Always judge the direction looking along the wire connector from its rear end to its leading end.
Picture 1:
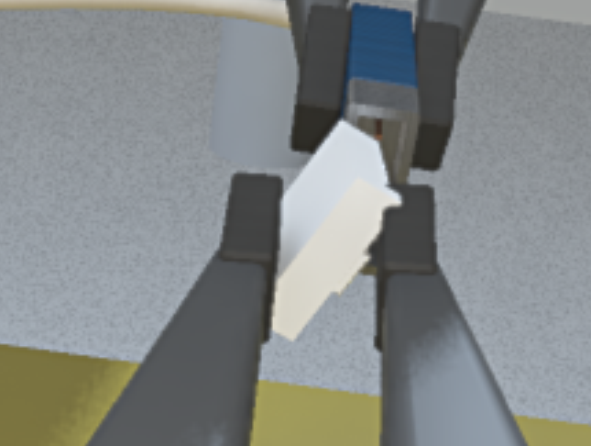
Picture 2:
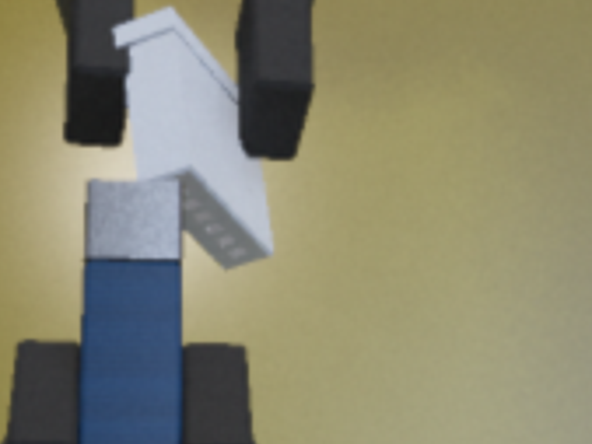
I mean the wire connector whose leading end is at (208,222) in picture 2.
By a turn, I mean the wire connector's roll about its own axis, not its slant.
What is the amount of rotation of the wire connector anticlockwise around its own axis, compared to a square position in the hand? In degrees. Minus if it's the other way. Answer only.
-32

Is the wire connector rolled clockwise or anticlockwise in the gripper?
Clockwise
